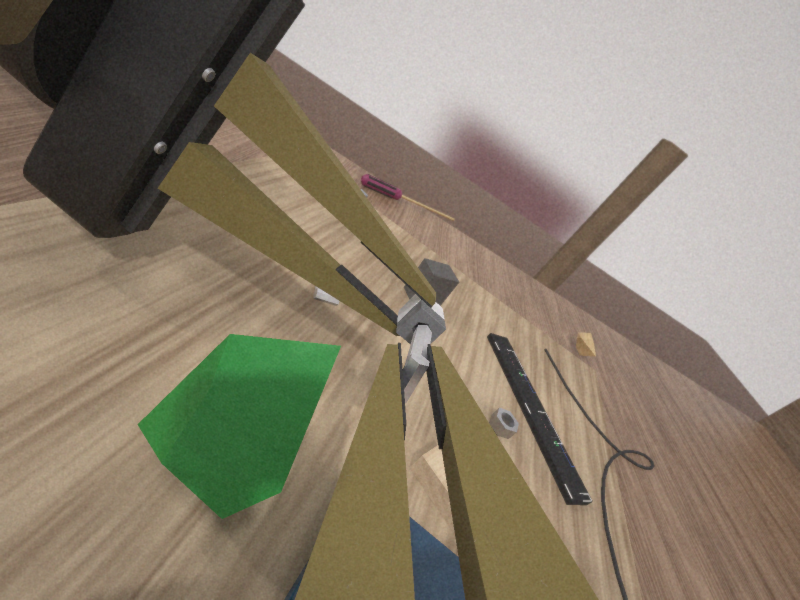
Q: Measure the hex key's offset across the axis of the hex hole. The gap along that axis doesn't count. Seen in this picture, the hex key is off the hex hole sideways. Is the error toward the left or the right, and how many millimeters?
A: Toward the right, 0.7 mm

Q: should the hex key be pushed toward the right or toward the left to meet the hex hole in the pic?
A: toward the left

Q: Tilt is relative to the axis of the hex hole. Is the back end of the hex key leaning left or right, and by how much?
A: Left, 5°

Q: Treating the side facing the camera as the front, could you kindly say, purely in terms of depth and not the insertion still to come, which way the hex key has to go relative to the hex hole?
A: Toward the back

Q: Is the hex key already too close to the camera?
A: Yes

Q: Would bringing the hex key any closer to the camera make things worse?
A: Yes

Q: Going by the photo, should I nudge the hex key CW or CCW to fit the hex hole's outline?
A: Nudge it 15° CW.

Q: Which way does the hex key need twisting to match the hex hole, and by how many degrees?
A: Clockwise, 15°

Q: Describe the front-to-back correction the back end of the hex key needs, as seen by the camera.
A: Leaning away from the camera

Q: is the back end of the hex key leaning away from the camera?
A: no
